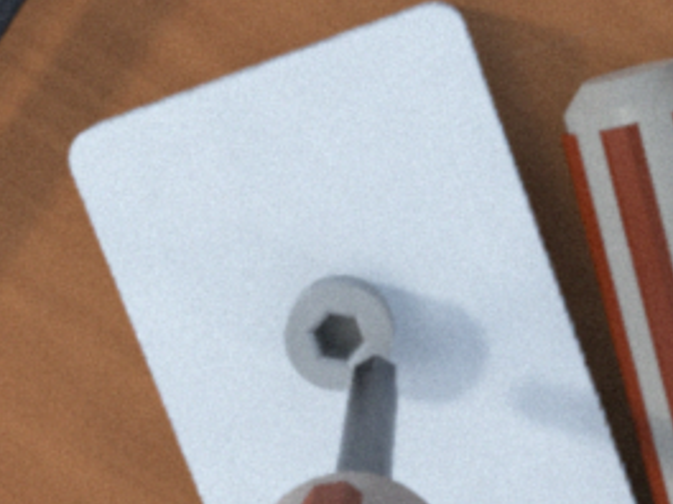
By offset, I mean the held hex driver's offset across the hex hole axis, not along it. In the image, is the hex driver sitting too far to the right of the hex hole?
Yes
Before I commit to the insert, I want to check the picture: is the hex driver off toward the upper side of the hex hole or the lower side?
It's off toward the lower side in the picture.
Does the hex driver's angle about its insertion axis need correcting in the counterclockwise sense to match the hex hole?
Yes.
